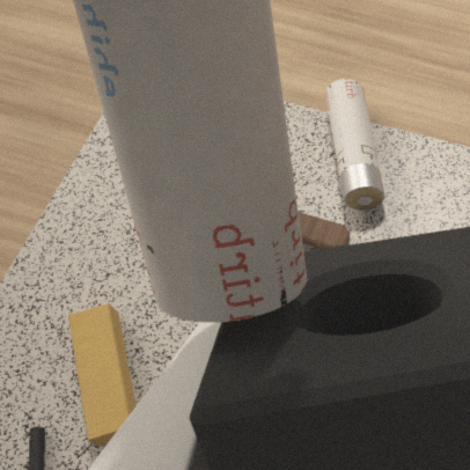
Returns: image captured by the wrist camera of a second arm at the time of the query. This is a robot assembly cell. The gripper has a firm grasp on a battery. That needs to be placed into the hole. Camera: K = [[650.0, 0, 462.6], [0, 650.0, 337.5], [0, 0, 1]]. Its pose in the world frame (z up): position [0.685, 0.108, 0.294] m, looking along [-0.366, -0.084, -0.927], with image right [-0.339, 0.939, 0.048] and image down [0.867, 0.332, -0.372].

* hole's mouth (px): (369, 293)
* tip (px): (233, 287)
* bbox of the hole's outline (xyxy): [296, 263, 441, 328]
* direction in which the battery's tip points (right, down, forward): [-0.01, 0.85, 0.52]
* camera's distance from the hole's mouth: 10.0 cm
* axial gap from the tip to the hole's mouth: 5 mm
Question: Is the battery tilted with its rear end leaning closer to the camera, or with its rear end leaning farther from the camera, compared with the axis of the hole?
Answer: closer
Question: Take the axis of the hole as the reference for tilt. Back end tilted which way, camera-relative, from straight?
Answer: Toward the camera.
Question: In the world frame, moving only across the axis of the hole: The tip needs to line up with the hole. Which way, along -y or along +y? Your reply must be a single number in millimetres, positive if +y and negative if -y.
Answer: 16
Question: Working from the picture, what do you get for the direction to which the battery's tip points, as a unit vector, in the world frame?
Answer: [0.55, 0.23, -0.80]
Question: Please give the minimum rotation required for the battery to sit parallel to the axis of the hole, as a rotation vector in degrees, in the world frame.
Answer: [5, 0, 3]
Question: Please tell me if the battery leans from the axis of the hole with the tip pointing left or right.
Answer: left
